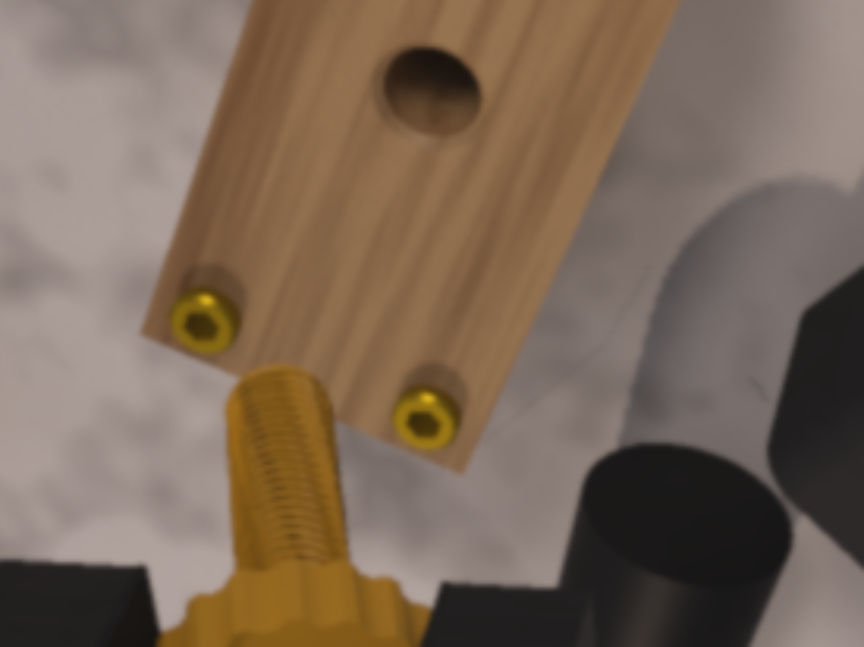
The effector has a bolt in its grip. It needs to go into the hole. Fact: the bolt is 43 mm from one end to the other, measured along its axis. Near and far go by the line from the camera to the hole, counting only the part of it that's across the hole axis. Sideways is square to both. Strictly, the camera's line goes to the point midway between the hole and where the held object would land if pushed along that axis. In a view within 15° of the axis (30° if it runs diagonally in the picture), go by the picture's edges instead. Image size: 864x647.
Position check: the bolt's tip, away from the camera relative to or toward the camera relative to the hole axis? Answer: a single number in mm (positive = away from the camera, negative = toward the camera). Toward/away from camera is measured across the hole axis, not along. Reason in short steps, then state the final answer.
Leading end at (278, 408), hole at (430, 96)
Gap along the axis ≈ 45.5 mm
Pushed straight in, it lands at (433, 126)
Its miss has a component of 24.3 px away from the camera
Scale that way ≈ 9.53 px/mm
Offset = 24.3 / 9.53 = 2.5 mm
=> 2.5

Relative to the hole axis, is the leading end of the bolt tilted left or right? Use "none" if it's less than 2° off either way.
Left

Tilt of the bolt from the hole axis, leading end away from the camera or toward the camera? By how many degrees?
14° away

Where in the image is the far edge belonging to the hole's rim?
(409, 133)

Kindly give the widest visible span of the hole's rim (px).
103

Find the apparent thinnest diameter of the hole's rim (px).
85

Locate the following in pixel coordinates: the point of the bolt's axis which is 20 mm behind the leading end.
(291, 549)

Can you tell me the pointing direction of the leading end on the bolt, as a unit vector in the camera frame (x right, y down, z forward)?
[-0.24, -0.53, 0.82]
